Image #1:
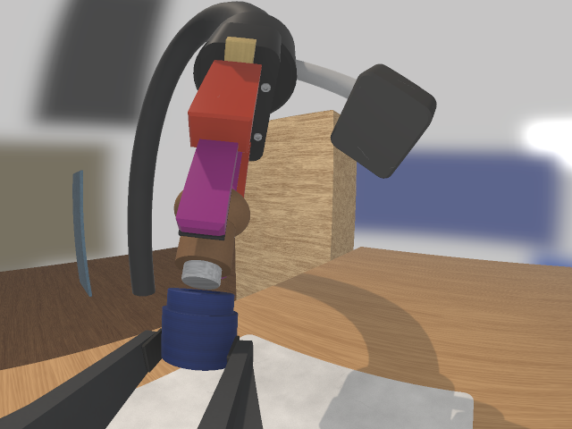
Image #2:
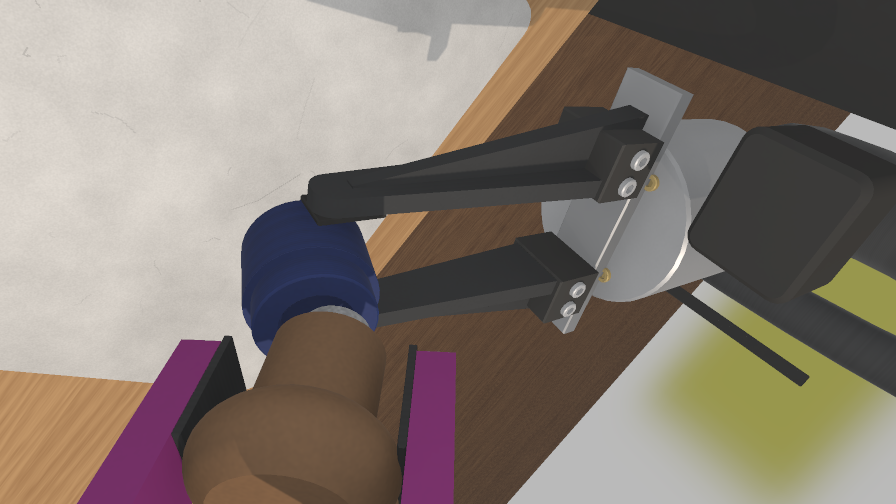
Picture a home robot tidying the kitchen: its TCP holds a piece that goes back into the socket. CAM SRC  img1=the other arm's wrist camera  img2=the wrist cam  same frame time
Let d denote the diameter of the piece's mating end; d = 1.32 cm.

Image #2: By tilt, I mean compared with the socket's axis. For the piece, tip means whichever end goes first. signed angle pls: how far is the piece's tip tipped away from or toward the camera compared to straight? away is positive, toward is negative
+2°

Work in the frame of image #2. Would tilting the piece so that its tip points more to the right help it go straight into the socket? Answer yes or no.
no

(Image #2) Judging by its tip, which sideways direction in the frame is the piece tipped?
Right

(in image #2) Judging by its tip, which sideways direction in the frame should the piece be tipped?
Left

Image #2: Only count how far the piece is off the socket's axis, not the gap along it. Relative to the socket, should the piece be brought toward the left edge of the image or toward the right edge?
It should be brought toward the left edge.
